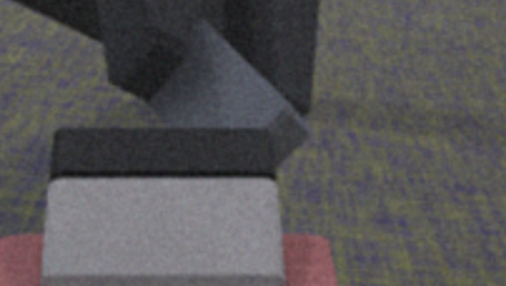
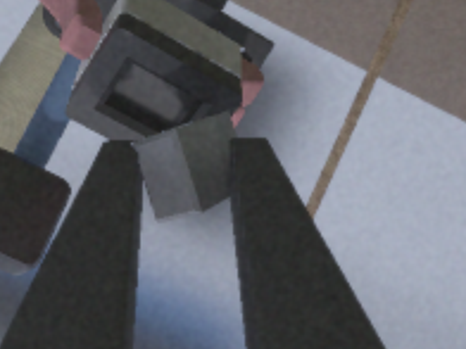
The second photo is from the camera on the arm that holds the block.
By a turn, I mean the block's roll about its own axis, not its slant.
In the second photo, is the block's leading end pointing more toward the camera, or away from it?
Away
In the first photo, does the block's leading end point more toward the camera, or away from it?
Toward
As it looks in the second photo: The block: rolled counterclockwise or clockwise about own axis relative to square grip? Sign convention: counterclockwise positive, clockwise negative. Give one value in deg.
+18
